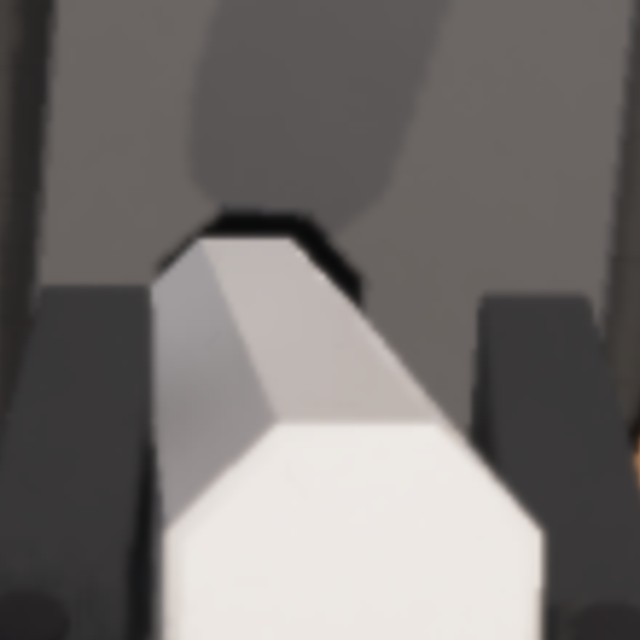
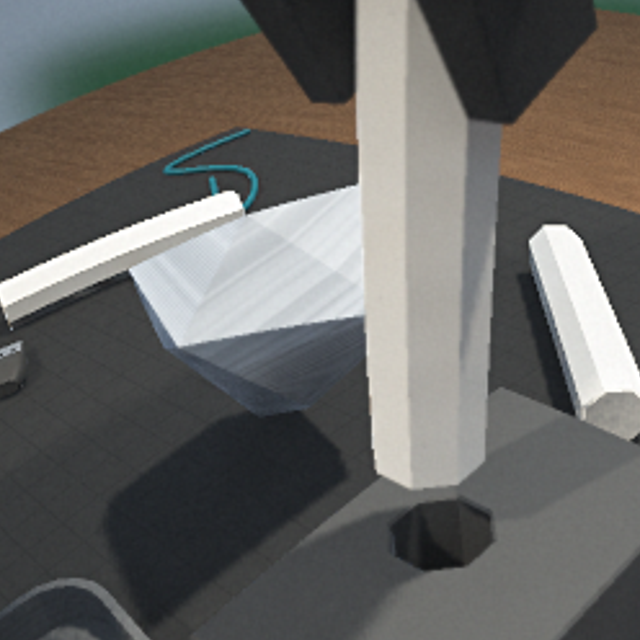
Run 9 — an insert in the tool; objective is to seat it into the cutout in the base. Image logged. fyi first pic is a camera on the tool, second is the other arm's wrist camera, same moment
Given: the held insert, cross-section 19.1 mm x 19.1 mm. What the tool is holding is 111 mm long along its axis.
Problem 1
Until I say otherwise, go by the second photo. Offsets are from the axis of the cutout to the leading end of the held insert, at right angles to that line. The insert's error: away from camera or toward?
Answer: Away from the camera.

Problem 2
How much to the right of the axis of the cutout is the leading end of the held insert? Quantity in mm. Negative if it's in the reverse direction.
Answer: -0.9

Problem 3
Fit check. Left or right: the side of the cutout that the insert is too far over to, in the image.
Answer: Left

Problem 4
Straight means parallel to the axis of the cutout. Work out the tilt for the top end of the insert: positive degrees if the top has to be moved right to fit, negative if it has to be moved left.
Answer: -4°

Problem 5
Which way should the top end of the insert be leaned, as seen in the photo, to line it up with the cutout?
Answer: Left
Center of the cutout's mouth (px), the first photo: (258, 314)
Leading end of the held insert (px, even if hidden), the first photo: (242, 342)
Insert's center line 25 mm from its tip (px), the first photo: (258, 380)
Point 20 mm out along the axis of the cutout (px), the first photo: (257, 348)
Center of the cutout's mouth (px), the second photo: (441, 531)
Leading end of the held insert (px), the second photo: (428, 456)
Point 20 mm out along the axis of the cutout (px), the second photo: (432, 450)
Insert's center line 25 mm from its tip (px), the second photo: (426, 337)
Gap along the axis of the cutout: 17.9 mm
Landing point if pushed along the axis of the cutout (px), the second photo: (436, 528)
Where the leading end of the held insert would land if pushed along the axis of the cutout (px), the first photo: (244, 313)

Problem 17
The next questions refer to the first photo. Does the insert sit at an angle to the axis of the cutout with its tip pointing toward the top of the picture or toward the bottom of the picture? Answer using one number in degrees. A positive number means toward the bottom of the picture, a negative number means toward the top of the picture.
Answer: +2

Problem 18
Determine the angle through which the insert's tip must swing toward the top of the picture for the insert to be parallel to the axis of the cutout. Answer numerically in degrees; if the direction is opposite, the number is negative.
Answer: +2
